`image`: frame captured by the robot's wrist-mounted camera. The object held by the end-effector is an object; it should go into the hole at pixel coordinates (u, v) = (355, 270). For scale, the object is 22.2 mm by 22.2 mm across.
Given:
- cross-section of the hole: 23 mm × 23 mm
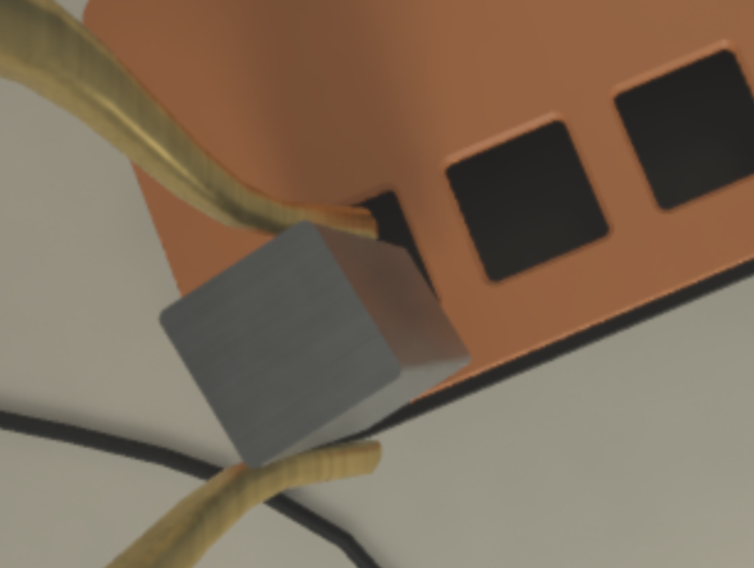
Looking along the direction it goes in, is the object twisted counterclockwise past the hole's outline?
Yes.

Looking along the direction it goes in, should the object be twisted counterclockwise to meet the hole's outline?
No.

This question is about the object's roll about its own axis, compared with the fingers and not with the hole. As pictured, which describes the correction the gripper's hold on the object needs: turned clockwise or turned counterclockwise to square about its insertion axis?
It needs to be turned clockwise.

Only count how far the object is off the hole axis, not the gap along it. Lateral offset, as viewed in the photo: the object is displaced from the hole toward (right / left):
Right

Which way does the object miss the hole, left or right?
right

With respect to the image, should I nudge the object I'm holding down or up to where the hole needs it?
up

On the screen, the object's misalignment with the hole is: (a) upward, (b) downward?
(b) downward

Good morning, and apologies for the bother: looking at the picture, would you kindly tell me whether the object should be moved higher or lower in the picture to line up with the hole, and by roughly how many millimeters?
Higher, by 13 mm

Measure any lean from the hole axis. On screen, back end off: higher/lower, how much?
Lower, 4°

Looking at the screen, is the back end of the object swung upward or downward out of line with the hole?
downward
